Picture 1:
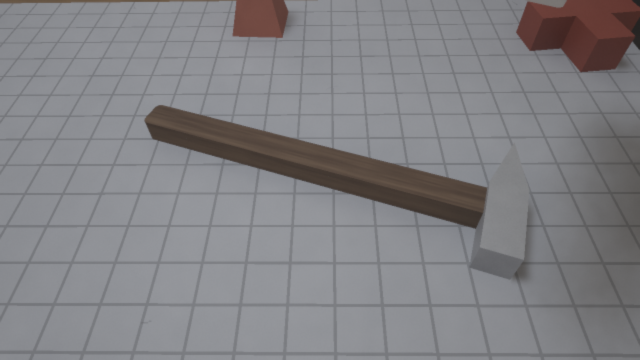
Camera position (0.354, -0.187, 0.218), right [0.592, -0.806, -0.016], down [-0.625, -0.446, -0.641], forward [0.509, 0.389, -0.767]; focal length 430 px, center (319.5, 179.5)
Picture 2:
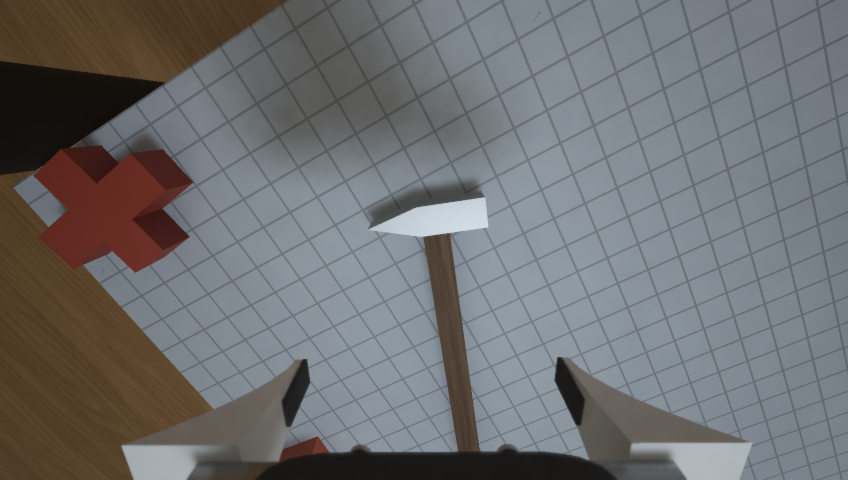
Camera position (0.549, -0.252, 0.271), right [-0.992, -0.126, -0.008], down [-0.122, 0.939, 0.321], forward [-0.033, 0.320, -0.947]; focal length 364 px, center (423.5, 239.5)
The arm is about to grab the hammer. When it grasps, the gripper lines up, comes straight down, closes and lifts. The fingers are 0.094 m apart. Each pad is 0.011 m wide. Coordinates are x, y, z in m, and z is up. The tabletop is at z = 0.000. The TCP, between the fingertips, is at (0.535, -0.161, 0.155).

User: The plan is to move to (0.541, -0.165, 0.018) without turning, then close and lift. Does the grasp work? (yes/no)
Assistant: no
